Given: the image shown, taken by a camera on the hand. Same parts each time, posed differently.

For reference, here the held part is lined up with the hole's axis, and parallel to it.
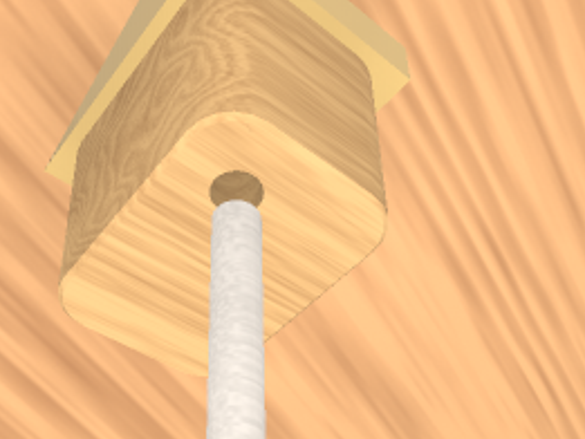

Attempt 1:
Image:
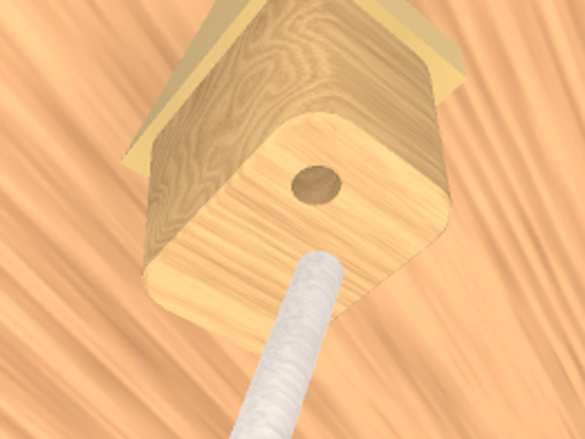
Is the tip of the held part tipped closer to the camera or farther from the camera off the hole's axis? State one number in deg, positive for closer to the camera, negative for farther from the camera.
-13

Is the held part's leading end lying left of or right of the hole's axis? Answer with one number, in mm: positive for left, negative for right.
0.3

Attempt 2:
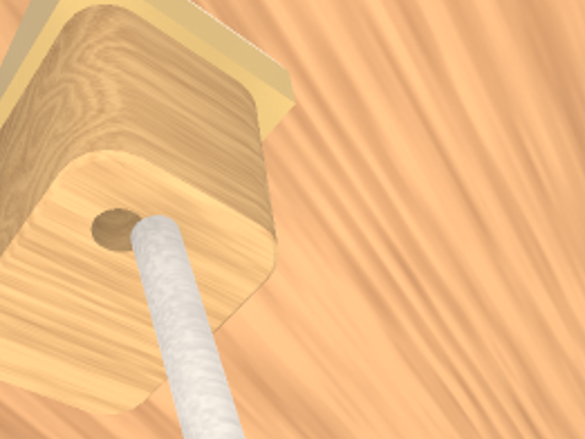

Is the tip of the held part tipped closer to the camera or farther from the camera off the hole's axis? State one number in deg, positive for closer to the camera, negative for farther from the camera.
-2

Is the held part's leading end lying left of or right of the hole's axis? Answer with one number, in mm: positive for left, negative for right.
-5.8

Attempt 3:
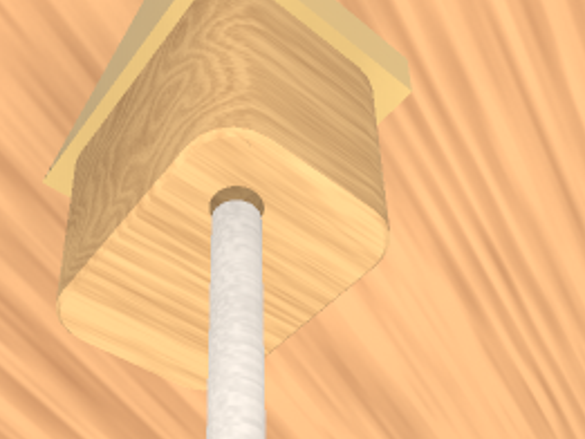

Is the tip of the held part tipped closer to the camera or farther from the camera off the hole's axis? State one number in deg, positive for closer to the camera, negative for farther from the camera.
0

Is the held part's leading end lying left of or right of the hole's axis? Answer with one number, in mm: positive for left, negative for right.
0.0

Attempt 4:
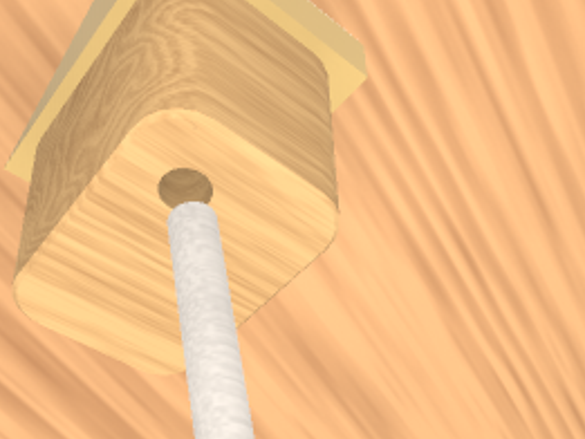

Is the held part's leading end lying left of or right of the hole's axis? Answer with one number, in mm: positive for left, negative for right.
-1.4

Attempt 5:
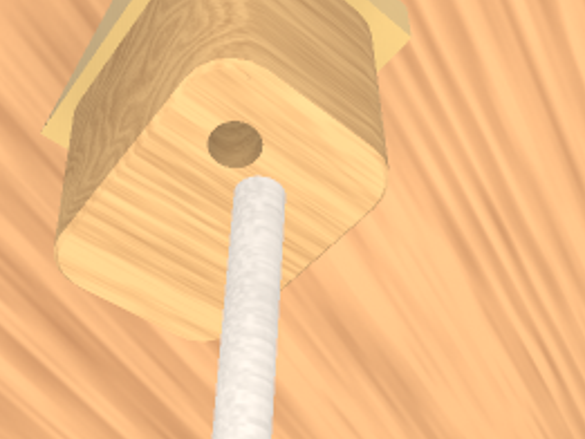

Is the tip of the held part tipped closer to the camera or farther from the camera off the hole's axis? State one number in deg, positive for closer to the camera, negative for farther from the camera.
6

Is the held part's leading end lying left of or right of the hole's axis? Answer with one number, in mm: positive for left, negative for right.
-4.0
